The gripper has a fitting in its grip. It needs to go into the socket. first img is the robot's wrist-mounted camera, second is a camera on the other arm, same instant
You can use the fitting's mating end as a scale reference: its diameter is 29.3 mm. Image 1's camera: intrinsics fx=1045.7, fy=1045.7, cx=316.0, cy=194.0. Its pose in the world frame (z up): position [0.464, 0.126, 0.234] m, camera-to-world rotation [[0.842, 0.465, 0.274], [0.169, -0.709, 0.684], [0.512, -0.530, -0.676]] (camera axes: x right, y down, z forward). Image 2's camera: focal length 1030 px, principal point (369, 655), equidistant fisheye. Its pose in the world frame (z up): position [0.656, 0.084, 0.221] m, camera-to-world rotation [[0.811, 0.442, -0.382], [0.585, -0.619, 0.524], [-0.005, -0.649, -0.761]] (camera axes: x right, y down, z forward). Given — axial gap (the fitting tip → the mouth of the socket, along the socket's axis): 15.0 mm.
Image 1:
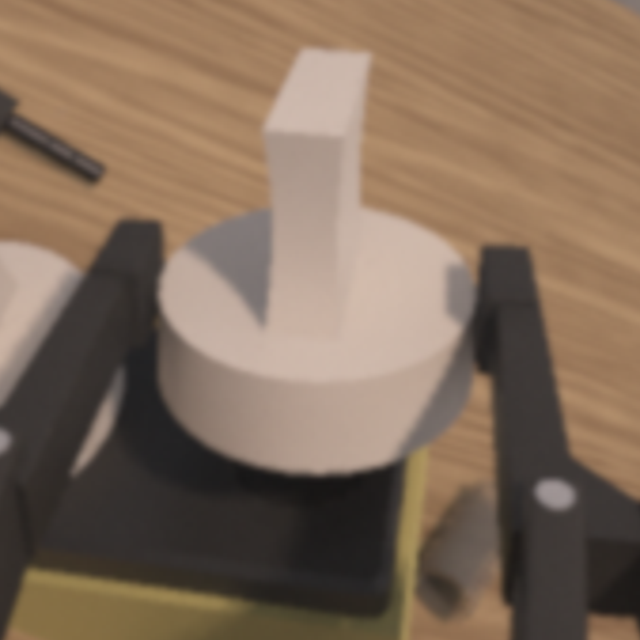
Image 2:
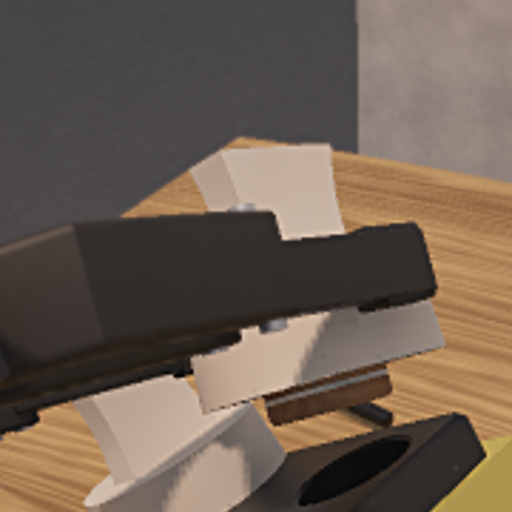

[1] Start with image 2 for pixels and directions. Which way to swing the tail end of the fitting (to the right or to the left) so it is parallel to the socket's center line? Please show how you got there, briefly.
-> Tip at (332, 410)
50 mm back along its center line: (275, 203)
If it were straight, that would be at (225, 220)
The difference has a component of 52.0 px to the right
At about 4.46 px/mm, that's 52.0 / 4.46 = 11.7 mm
Its tail end leans asin(11.7 / 50) = 14° that way, so its tip points to the left
Answer: left
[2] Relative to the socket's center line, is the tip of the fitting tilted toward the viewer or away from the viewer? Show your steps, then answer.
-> If it were straight, the fitting would be seen about 79° from end-on
It's seen about 89° from end-on
Its tail end leans 89 - 79 = 10° away from the viewer, so its tip points toward the viewer
Answer: toward
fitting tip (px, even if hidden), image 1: (315, 392)
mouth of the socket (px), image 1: (302, 435)
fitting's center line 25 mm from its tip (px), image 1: (317, 281)
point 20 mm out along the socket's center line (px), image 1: (295, 377)
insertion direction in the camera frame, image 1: [0.05, 0.70, 0.71]
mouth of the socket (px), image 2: (352, 468)
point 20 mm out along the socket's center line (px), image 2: (311, 395)
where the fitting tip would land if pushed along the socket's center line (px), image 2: (363, 465)
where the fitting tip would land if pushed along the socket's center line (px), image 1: (319, 434)
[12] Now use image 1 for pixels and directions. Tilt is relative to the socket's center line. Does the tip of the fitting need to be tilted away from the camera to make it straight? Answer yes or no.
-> yes
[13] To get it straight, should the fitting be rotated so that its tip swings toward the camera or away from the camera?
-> Away from the camera
